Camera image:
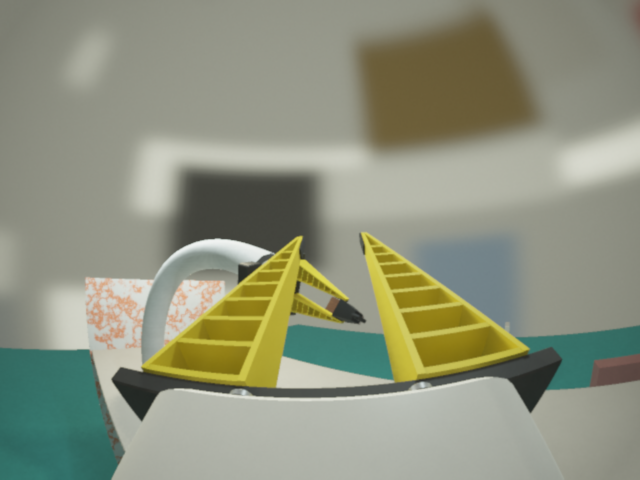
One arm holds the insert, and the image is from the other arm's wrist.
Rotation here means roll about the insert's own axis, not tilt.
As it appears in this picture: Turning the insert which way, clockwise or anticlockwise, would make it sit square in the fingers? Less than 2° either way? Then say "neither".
anticlockwise
